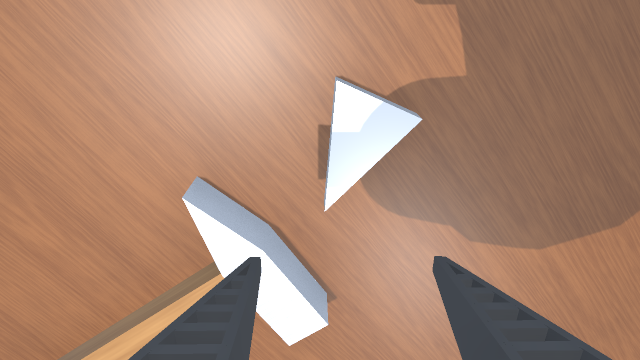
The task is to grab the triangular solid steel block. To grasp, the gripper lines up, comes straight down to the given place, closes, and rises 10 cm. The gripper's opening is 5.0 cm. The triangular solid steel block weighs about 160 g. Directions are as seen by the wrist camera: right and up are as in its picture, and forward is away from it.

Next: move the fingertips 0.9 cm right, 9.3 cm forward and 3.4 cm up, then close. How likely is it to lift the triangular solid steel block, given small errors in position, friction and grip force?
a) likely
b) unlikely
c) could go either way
c
